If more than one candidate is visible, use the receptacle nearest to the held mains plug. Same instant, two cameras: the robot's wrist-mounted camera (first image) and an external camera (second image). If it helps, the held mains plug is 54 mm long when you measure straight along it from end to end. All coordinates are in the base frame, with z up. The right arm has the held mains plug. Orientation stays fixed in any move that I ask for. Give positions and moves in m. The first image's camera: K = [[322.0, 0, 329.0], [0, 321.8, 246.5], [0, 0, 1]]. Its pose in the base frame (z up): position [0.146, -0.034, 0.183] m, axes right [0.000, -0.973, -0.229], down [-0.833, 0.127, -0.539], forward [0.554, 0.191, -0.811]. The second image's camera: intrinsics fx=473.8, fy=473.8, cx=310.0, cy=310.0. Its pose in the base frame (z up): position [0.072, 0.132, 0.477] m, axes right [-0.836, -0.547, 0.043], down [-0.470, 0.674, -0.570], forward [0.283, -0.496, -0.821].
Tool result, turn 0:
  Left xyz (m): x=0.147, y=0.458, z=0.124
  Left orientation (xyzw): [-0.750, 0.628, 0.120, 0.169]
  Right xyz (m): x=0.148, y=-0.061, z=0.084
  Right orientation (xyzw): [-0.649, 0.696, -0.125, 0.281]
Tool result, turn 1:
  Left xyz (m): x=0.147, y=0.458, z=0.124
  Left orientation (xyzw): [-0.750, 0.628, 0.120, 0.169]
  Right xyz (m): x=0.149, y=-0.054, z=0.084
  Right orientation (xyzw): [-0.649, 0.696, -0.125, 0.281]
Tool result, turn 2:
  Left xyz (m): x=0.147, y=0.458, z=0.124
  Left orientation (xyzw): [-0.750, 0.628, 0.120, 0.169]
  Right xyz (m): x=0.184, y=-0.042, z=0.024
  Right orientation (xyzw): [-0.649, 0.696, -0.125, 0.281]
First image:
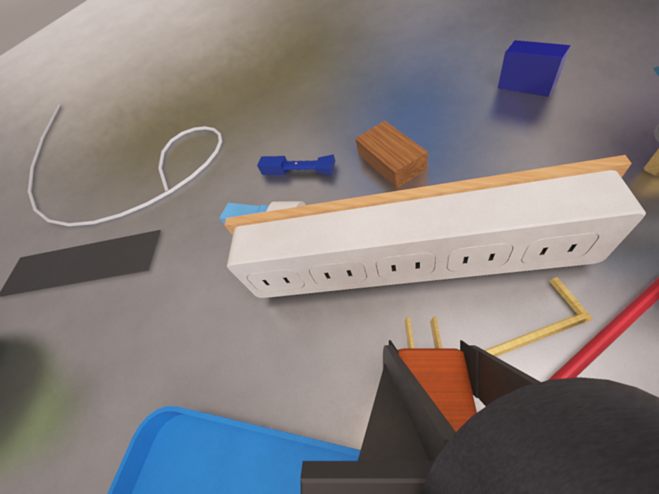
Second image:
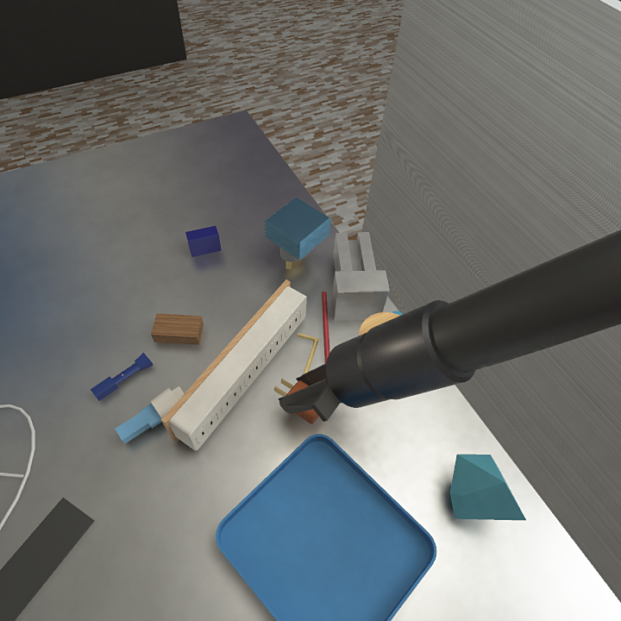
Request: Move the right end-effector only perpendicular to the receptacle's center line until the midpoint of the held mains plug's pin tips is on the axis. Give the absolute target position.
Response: x=0.184, y=-0.039, z=0.024
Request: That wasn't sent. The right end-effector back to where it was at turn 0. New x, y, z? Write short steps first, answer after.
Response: Now at x=0.184, y=-0.042, z=0.024
Move by x=-0.036, y=-0.019, z=0.060
x: 0.184 - 0.036 = 0.148
y: -0.042 - 0.019 = -0.061
z: 0.024 + 0.060 = 0.084
So: x=0.148, y=-0.061, z=0.084
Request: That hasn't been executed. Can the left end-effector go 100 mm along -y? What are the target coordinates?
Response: x=0.147, y=0.358, z=0.124
